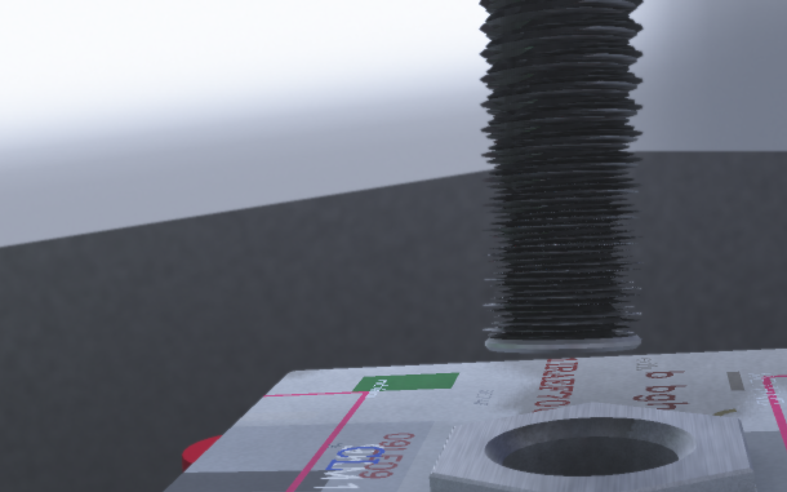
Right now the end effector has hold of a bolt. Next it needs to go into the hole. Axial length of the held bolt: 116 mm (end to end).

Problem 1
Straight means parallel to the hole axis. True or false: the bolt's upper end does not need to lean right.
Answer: true

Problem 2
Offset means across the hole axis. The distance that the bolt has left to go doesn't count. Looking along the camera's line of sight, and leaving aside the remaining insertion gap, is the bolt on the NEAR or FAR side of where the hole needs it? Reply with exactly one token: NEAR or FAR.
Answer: FAR

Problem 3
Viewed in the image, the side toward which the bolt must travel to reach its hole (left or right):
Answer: Right

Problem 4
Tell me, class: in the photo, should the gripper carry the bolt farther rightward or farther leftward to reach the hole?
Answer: It should carry it farther rightward.

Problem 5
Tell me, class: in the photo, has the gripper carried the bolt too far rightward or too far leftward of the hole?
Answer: It has carried it too far leftward.

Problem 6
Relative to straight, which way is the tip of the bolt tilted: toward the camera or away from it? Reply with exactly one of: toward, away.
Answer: toward
